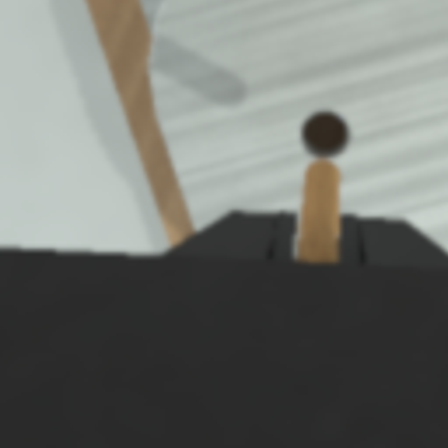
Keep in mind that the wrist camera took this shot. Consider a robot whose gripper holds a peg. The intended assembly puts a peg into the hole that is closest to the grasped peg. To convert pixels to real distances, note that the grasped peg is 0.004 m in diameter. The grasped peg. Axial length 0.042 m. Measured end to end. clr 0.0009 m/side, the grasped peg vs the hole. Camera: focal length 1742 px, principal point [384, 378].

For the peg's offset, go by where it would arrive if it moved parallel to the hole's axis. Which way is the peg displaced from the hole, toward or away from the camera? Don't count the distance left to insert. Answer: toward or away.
away
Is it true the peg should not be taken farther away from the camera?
Yes
